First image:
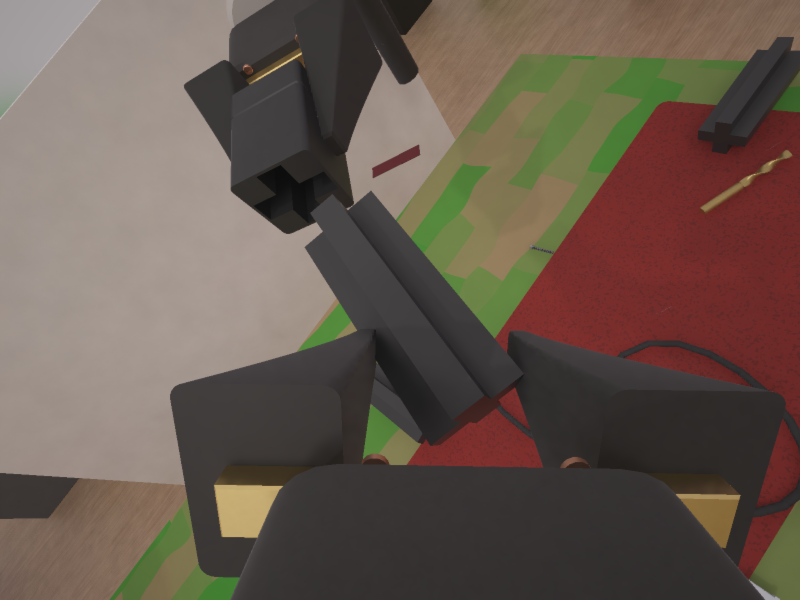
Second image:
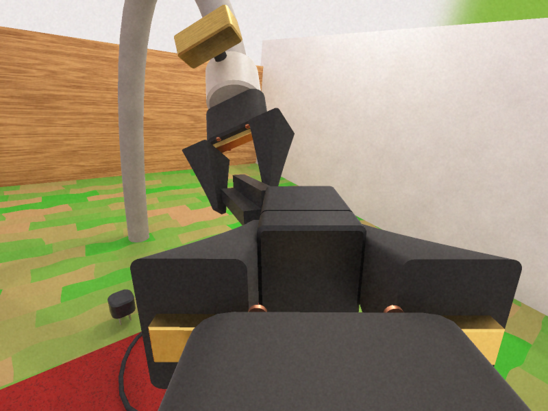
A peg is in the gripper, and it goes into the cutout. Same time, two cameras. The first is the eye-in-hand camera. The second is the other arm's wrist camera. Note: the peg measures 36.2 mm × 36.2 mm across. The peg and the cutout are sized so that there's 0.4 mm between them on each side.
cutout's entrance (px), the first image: (295, 197)
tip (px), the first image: (344, 225)
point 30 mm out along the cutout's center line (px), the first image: (300, 252)
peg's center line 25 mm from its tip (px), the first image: (373, 265)
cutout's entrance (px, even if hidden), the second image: (299, 218)
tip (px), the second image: (270, 216)
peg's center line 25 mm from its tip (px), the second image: (259, 208)
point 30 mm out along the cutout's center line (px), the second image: (296, 203)
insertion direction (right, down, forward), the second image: [-0.01, 0.29, -0.96]
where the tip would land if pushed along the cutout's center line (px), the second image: (268, 228)
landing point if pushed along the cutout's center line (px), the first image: (338, 188)
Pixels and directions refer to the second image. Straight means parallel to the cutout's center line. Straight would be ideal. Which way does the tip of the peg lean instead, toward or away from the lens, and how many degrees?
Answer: Toward the lens, 4°
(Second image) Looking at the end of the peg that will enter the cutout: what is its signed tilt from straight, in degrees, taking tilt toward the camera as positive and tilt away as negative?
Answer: 4°
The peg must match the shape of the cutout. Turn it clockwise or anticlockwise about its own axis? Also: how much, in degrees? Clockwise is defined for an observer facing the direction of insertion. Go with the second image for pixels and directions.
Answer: 0 degrees
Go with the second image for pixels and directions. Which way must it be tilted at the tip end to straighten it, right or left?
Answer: left
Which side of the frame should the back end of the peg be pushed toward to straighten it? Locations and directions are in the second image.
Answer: Right
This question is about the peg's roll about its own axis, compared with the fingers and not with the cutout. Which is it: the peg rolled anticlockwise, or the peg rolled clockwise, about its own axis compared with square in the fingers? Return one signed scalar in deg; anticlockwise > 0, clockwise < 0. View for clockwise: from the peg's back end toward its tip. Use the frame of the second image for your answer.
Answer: 24
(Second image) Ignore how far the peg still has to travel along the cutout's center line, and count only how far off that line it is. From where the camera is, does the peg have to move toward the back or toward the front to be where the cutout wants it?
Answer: front
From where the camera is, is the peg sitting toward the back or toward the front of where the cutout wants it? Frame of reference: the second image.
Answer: back
